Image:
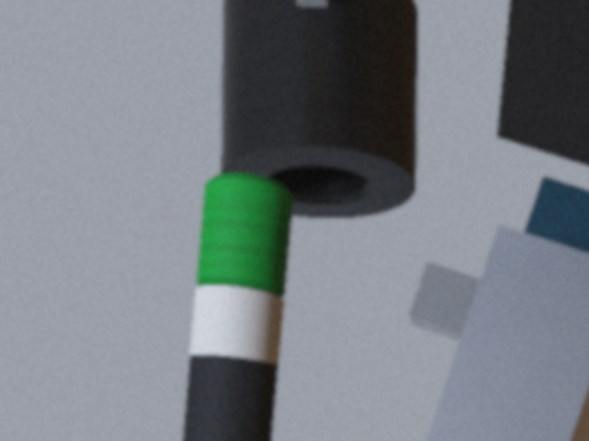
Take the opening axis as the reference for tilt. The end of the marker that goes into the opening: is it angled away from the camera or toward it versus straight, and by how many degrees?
Toward the camera, 3°
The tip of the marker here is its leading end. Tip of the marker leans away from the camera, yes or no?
No
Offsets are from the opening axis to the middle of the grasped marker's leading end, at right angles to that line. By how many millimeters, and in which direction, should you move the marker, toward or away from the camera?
16.0 mm away from the camera
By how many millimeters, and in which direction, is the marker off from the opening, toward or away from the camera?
16.0 mm toward the camera
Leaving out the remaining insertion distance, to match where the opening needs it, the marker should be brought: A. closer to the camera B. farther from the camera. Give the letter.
B
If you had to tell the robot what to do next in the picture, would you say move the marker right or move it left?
I'd say move it right.
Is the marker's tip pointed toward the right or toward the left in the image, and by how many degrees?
Toward the right, 4°
